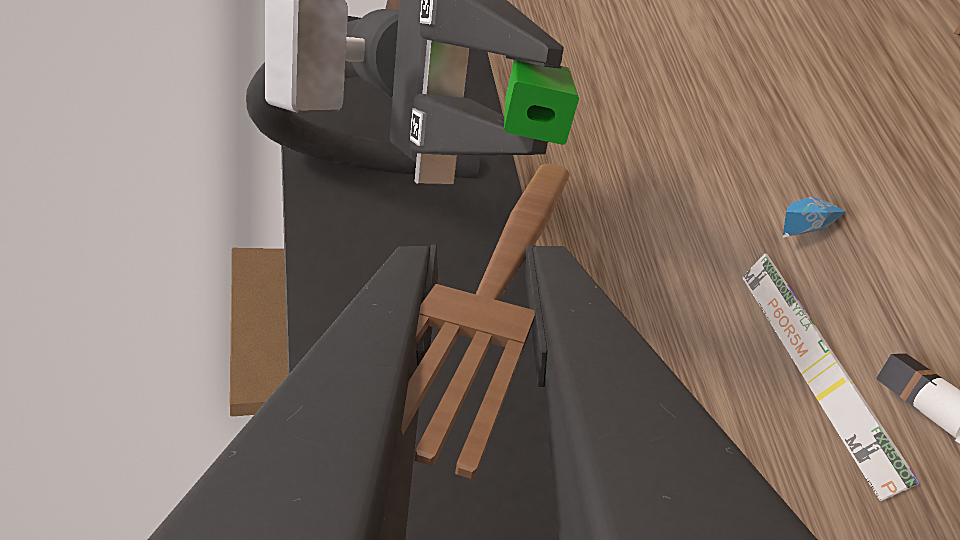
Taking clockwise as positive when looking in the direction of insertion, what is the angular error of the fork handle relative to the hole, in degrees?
-4°
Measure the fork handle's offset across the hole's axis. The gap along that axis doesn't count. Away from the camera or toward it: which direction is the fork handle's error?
Toward the camera.
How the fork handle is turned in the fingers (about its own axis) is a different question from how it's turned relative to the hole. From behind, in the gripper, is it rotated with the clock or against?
with
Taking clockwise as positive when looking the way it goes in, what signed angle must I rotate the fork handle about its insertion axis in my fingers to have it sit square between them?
-8°
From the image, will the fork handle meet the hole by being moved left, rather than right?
Yes
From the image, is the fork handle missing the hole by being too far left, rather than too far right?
No
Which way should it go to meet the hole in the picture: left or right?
Left
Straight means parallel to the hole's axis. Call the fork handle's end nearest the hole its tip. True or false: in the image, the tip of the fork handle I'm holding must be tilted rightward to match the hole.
False
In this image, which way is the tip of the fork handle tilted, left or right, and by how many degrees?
Right, 12 degrees
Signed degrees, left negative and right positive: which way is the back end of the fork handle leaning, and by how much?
-12°
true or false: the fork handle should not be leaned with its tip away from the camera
true
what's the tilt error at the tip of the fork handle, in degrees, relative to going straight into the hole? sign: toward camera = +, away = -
-6°
